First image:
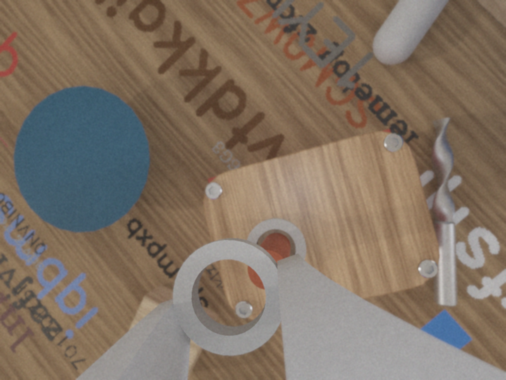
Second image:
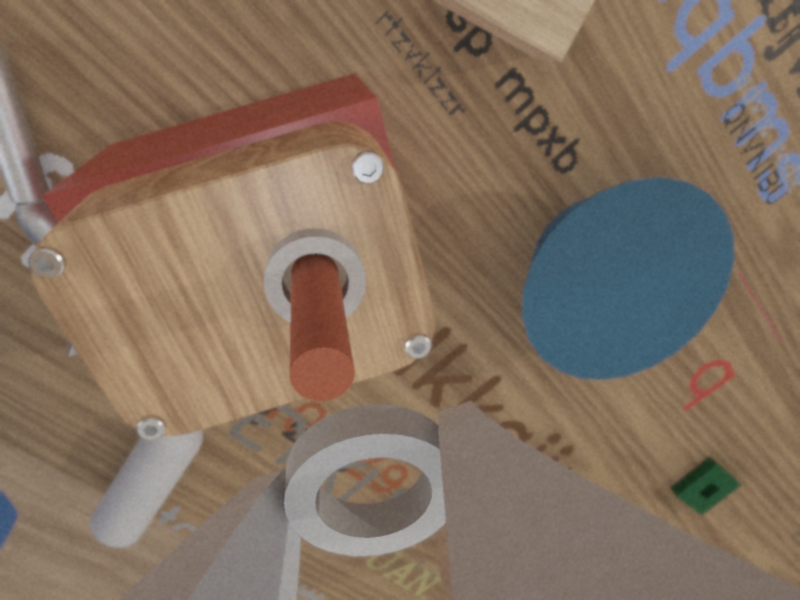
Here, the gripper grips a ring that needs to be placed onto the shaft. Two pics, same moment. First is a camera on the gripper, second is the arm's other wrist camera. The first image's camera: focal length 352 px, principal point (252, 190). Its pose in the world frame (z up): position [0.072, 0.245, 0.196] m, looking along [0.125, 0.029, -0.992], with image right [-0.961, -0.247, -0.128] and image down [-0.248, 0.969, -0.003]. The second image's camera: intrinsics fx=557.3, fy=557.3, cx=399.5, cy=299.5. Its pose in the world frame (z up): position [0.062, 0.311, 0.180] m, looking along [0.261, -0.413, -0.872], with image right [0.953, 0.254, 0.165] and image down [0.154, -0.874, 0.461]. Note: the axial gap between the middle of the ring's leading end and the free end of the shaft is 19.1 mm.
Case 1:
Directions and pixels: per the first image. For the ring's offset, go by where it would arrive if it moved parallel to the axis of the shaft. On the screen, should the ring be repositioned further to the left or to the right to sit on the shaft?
It should be repositioned further to the right.
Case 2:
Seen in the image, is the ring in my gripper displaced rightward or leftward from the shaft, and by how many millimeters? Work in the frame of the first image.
Leftward, 4.8 mm
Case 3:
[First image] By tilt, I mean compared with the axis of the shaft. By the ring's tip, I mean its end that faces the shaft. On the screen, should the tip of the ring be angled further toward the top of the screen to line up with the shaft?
Yes
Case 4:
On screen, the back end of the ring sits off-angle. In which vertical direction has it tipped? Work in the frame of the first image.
Up
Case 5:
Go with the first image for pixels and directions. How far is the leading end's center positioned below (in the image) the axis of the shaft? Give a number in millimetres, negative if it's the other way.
-0.2
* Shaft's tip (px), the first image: (267, 270)
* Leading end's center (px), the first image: (232, 290)
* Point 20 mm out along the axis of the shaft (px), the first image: (257, 294)
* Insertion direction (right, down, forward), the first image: [0.13, 0.00, 0.99]
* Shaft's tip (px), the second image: (322, 375)
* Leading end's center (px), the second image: (370, 466)
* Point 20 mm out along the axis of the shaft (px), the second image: (330, 475)
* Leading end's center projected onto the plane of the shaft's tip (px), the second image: (355, 373)
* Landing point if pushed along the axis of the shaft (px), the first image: (247, 268)
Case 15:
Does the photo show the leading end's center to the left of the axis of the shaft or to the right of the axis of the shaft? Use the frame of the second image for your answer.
Right
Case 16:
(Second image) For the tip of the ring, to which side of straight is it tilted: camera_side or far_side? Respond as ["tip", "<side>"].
["tip", "camera_side"]
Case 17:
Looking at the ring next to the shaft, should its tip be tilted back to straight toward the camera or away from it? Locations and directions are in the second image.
Its tip should be tilted back away from the camera.
